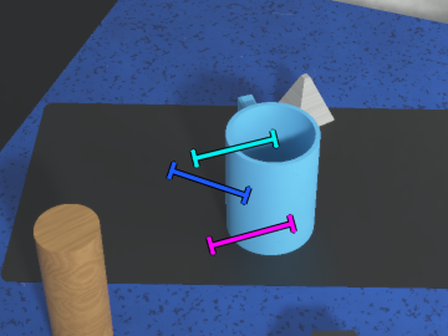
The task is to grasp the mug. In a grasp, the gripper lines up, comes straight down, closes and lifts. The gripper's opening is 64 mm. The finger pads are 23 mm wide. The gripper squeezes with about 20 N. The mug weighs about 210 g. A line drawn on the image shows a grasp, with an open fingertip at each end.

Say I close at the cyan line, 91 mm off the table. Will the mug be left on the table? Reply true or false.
false
